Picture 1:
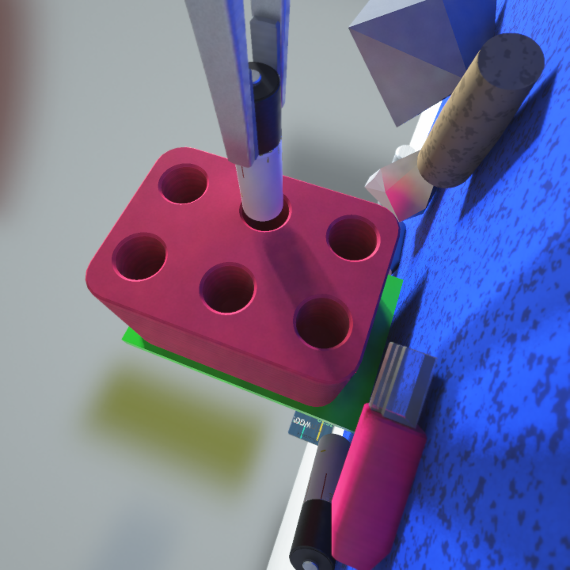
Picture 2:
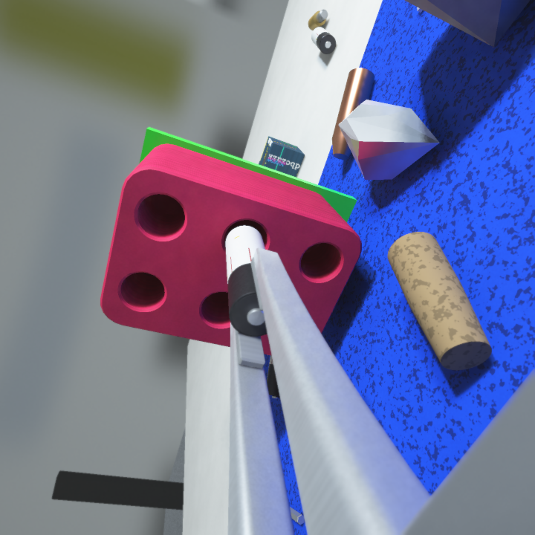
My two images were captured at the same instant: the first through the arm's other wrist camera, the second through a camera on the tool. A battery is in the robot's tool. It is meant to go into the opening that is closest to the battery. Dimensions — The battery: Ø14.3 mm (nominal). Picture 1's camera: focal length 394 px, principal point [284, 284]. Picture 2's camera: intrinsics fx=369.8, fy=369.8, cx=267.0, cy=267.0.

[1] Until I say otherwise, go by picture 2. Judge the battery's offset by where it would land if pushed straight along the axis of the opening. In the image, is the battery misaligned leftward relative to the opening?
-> Yes
